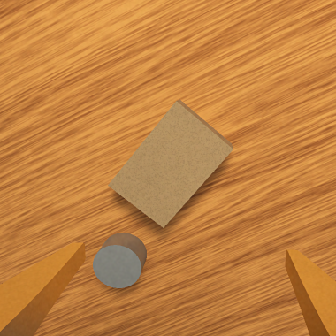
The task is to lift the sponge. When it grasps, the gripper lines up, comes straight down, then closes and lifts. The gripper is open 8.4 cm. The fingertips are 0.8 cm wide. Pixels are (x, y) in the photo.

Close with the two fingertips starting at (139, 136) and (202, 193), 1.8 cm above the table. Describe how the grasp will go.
It's held firmly, and lifts cleanly.
